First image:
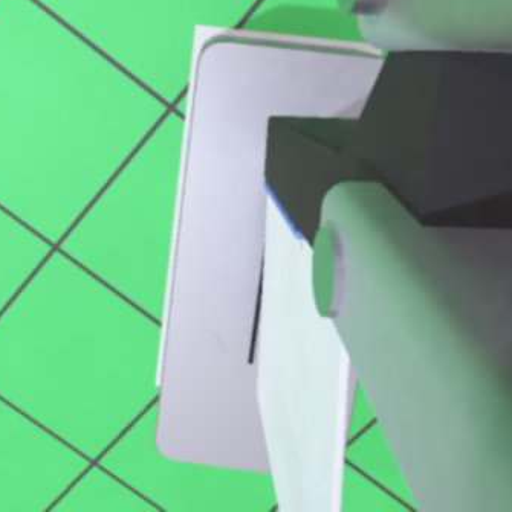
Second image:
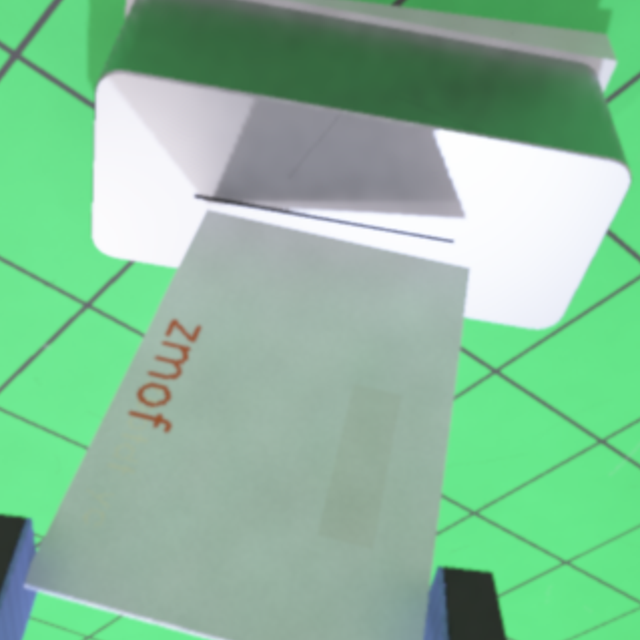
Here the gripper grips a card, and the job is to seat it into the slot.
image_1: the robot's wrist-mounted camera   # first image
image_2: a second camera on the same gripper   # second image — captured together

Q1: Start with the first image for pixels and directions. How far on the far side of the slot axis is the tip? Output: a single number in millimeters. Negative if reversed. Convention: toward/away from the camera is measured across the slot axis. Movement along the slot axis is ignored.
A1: 2

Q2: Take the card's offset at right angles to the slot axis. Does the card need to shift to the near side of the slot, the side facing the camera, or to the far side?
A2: near

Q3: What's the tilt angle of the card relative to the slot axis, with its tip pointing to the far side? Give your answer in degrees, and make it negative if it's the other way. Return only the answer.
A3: 8.5

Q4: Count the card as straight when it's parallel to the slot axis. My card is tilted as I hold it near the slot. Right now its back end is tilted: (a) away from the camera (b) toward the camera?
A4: b

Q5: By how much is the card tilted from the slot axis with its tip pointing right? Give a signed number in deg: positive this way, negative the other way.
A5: -2.3

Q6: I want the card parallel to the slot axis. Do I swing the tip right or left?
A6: Right

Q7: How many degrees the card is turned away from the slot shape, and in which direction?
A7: 3.8° counterclockwise

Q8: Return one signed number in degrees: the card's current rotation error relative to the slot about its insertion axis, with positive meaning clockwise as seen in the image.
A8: -3.8
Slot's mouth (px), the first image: (265, 256)
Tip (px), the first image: (265, 275)
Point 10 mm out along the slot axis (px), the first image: (269, 271)
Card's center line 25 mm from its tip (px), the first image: (277, 305)
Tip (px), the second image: (336, 238)
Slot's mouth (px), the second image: (324, 219)
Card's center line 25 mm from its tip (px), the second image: (310, 323)
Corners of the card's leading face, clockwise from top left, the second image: (213, 209), (463, 265), (462, 268), (213, 213)
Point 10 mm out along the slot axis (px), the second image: (322, 250)
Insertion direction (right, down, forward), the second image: [0.08, -0.66, 0.75]
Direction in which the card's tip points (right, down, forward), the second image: [0.23, -0.64, 0.74]
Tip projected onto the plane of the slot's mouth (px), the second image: (337, 221)
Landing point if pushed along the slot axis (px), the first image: (263, 266)
